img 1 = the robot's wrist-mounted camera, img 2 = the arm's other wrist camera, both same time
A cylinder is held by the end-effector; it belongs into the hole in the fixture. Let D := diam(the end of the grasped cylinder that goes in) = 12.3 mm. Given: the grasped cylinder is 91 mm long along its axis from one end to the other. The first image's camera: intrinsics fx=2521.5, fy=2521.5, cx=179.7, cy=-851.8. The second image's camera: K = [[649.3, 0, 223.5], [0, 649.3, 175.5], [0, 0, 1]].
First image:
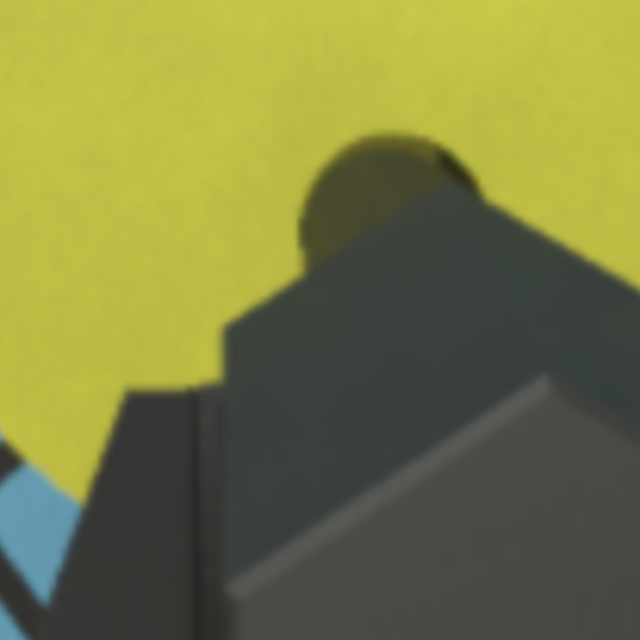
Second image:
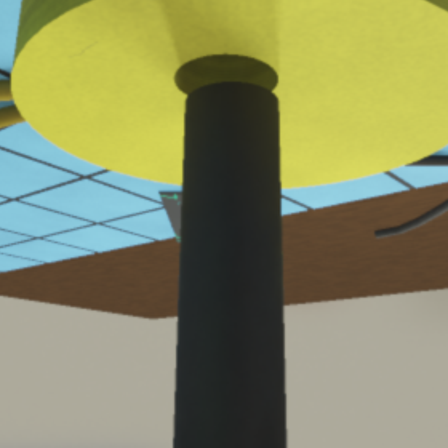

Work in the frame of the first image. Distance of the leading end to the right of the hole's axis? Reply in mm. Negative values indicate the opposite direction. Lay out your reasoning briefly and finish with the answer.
Leading end at [388, 242], hole at [396, 235]
Gap along the axis ≈ 3.3 mm
Pushed straight in, it lands at [384, 232]
Its miss has a component of 11.1 px to the left
Scale that way ≈ 14.14 px/mm
Offset = 11.1 / 14.14 = 0.8 mm
So: -0.8
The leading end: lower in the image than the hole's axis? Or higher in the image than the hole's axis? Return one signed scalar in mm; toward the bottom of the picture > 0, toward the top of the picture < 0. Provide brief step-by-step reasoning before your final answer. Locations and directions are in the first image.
Leading end at [388, 242], hole at [396, 235]
Gap along the axis ≈ 3.3 mm
Pushed straight in, it lands at [384, 232]
Its miss has a component of 2.7 px toward the top of the picture
Scale that way ≈ 15.14 px/mm
Offset = 2.7 / 15.14 = 0.2 mm
So: -0.2
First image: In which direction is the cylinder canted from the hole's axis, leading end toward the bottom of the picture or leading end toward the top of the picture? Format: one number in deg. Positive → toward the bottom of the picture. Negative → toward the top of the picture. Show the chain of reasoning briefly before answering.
Leading end at [388, 242]
50 mm back along its center line: [456, 451]
If it were straight, that would be at [456, 437]
The difference has a component of 14.0 px toward the bottom of the picture
At about 21.75 px/mm, that's 14.0 / 21.75 = 0.6 mm
Its back end leans asin(0.6 / 50) = 1° that way, so its leading end points toward the top of the picture
So: -1
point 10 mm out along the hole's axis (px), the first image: [406, 264]
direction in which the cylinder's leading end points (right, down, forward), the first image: [0.01, 0.21, 0.98]
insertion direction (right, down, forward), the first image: [0.01, 0.23, 0.97]
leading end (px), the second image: [232, 104]
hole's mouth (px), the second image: [226, 80]
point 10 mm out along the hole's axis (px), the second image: [225, 151]
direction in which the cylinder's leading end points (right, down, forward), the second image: [0.01, -0.94, 0.35]
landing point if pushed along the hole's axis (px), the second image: [232, 81]
